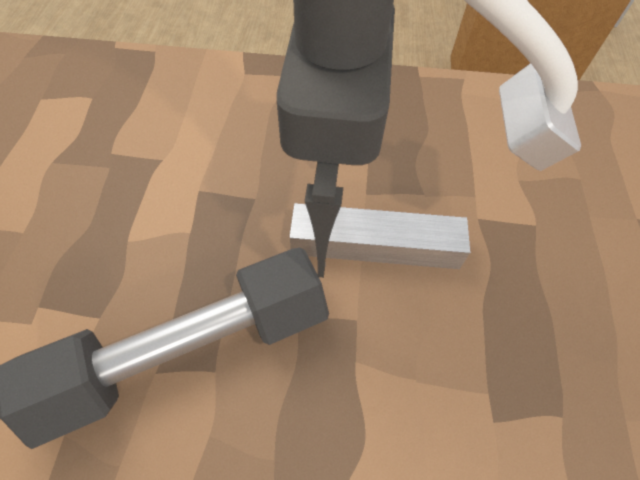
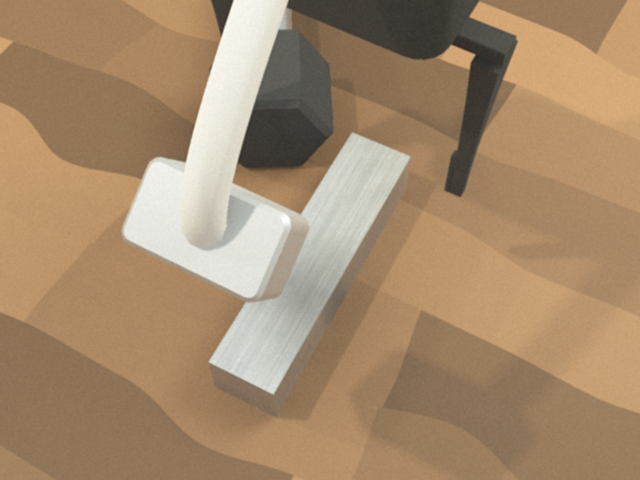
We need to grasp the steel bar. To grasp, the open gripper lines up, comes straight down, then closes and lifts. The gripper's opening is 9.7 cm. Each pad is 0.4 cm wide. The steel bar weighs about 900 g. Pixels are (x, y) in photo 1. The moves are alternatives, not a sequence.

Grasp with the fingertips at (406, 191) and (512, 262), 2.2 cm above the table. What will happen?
It slips out as the fingers close.

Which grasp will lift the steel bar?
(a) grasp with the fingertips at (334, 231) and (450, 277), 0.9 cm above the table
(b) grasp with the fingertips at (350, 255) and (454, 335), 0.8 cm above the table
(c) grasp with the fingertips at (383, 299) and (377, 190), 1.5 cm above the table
(c)
